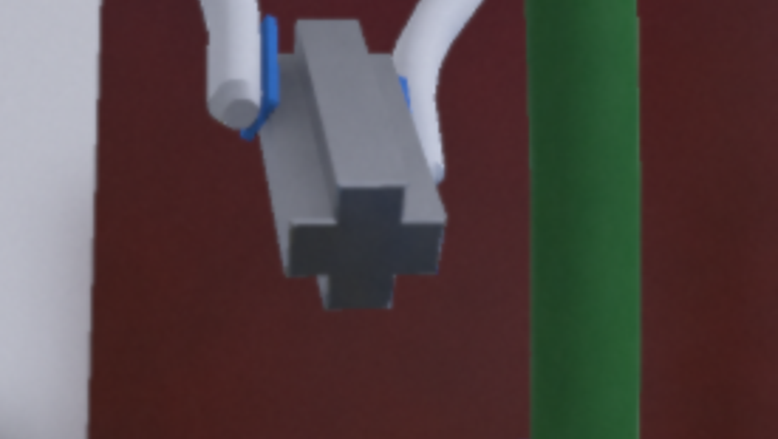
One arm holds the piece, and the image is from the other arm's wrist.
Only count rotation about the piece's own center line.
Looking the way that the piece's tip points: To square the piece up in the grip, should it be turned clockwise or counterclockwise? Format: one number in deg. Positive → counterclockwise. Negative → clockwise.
26
